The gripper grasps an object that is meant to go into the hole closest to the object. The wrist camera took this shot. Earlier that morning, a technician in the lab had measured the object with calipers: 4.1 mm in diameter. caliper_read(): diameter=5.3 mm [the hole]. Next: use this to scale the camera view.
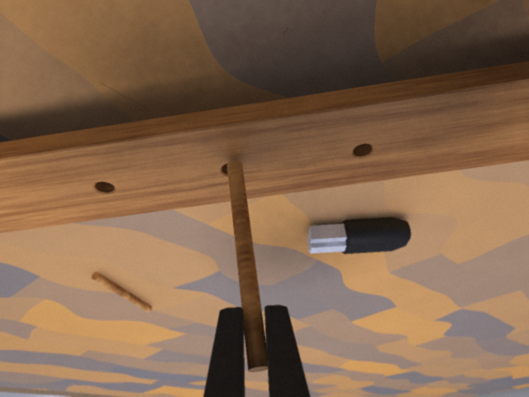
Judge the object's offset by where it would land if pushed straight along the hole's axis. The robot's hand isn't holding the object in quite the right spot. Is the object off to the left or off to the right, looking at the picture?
It's off to the right.
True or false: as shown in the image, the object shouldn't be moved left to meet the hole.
False
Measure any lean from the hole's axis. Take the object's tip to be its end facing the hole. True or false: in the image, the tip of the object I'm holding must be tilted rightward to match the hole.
True
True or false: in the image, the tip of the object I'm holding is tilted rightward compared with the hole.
False
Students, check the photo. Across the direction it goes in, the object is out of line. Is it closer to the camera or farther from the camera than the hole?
Closer
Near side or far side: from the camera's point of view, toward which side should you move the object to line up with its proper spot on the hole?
Far side
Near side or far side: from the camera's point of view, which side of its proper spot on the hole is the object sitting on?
Near side
